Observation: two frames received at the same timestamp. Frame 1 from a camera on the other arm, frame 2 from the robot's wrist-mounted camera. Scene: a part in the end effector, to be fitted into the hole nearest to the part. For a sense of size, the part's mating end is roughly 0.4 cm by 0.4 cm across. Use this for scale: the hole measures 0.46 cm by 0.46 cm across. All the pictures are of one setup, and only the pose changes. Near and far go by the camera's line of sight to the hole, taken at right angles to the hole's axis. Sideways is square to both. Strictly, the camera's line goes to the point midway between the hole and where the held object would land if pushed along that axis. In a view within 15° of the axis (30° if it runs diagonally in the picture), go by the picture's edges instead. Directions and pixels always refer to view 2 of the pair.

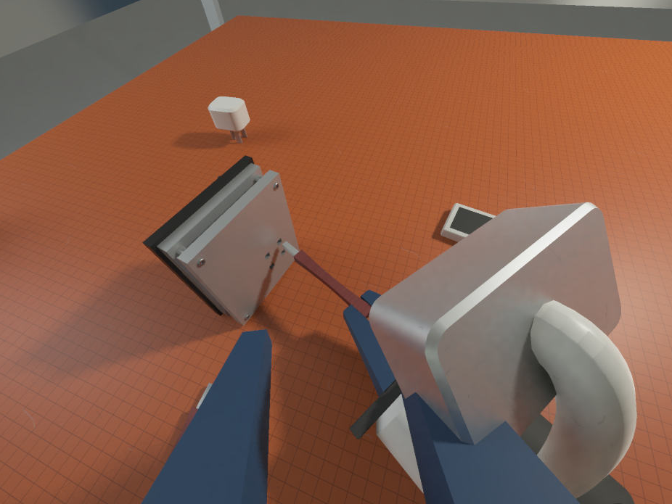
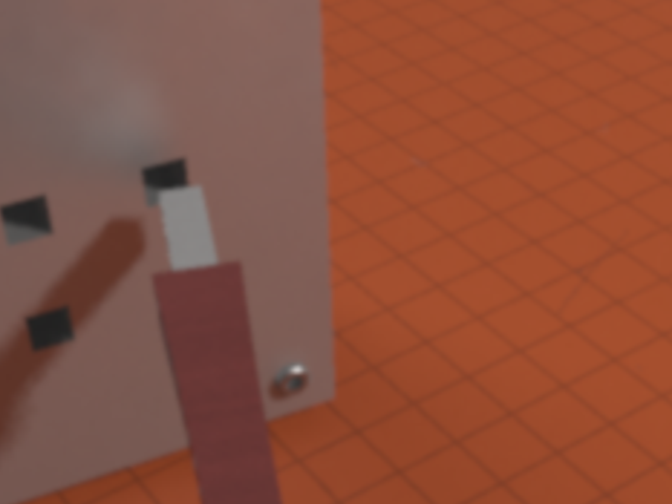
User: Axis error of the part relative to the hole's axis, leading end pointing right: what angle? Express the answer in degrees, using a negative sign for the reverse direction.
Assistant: +13
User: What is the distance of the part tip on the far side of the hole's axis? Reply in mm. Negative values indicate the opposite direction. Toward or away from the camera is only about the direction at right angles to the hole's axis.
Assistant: 0
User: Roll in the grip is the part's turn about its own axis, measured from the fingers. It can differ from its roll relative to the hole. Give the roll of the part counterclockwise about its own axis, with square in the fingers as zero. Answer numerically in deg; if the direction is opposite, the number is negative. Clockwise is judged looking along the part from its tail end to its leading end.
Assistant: 0
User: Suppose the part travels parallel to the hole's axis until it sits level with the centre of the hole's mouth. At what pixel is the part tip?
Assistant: (165, 181)

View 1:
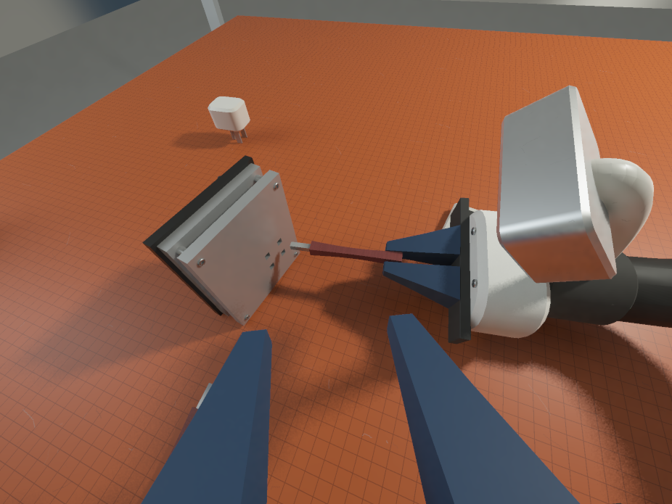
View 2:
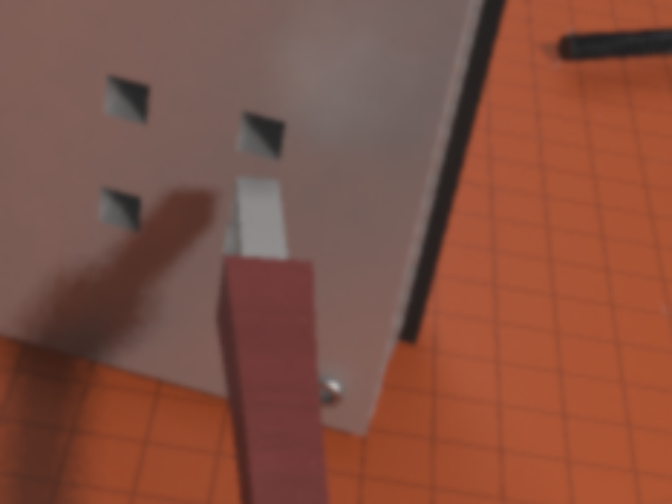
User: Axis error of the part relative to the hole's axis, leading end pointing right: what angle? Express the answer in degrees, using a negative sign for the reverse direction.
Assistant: -18
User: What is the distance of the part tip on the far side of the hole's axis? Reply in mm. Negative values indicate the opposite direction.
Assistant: +1
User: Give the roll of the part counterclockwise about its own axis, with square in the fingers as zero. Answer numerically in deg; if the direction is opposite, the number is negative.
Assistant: -12
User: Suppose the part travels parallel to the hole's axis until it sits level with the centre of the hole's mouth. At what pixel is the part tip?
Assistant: (277, 151)

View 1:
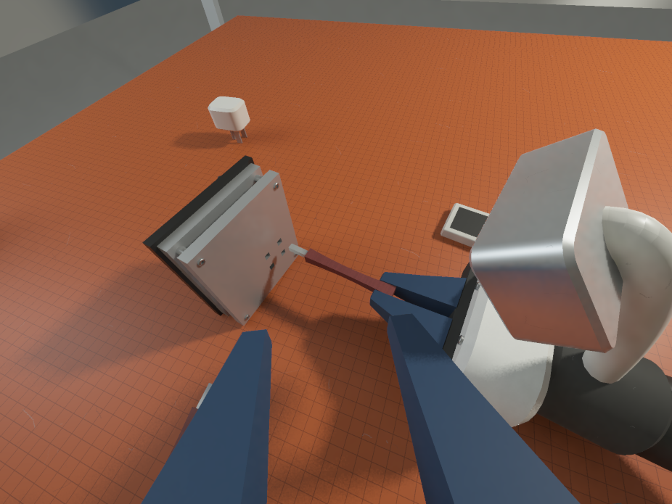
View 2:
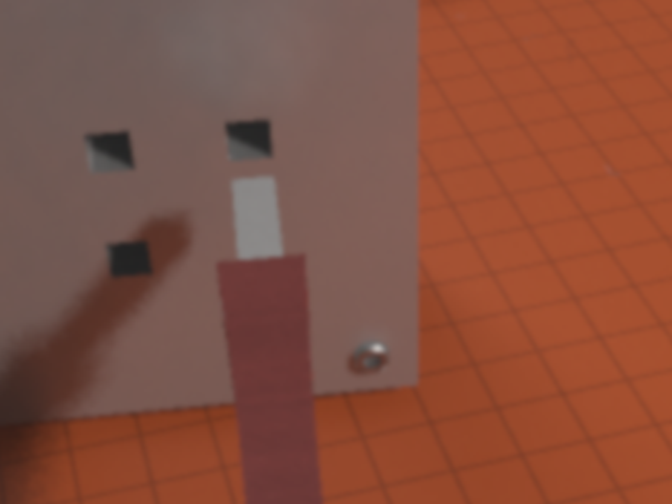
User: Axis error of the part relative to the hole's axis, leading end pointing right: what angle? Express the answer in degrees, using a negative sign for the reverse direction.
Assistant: 0
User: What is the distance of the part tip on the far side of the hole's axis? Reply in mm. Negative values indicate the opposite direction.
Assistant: 0
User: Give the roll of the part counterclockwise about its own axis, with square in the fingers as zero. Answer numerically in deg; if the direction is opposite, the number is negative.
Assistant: 0
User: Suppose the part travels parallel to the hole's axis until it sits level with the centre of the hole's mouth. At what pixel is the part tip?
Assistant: (249, 140)
